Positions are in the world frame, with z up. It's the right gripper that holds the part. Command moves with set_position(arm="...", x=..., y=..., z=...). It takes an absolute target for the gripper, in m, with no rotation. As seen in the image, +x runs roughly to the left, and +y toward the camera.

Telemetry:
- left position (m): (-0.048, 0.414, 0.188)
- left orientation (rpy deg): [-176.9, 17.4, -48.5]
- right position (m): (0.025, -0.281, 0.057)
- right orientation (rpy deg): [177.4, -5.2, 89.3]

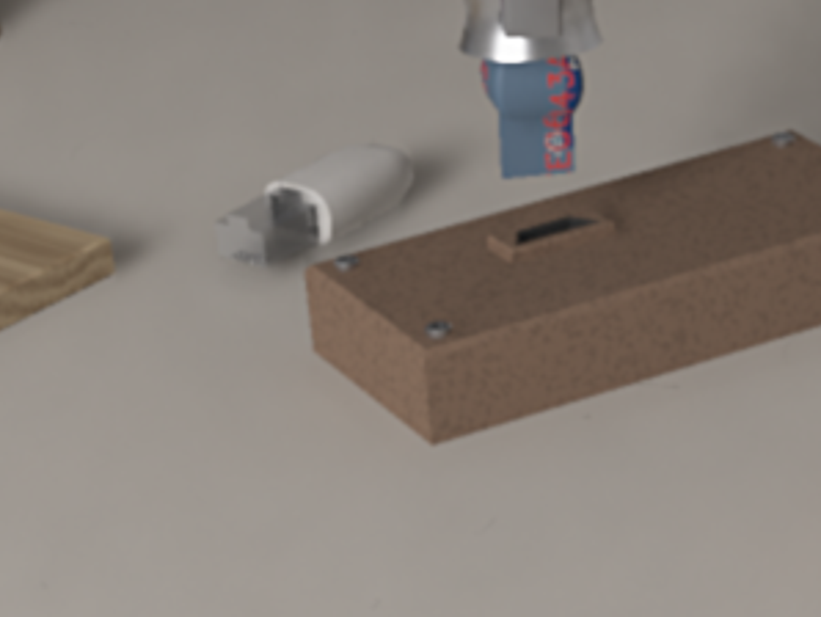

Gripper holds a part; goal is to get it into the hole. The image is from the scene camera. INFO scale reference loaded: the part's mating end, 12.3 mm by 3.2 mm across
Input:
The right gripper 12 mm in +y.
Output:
set_position(arm="right", x=0.025, y=-0.269, z=0.057)
